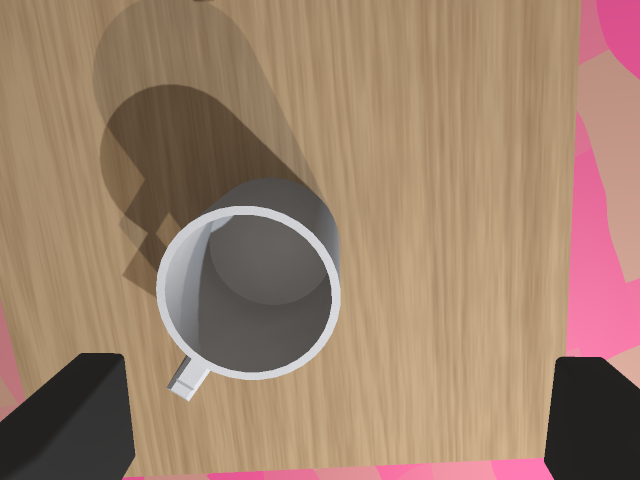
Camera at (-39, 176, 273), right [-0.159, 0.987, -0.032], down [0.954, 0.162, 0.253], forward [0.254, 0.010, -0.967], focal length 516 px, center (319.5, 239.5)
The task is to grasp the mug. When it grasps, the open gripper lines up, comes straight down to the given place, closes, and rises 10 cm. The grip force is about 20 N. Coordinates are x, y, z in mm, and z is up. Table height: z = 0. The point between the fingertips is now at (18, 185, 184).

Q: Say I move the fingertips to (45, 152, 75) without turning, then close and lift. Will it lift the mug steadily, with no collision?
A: Yes.
